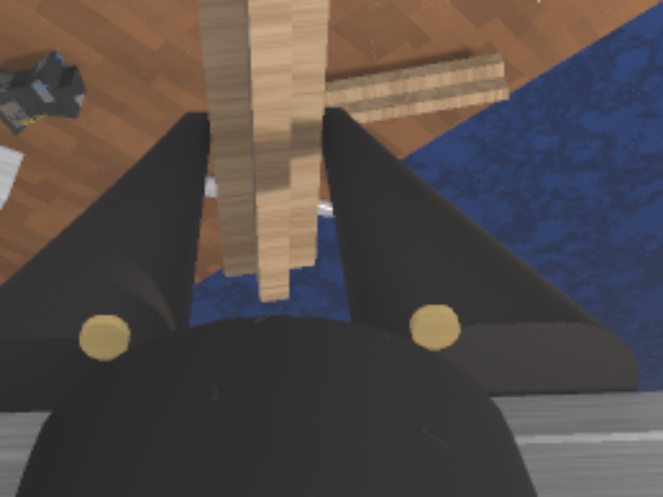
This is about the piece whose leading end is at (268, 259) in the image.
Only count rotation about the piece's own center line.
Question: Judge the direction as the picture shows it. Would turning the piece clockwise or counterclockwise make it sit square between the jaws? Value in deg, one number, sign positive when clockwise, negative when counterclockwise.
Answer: 6
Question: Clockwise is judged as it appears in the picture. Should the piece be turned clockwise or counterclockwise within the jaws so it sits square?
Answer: Clockwise
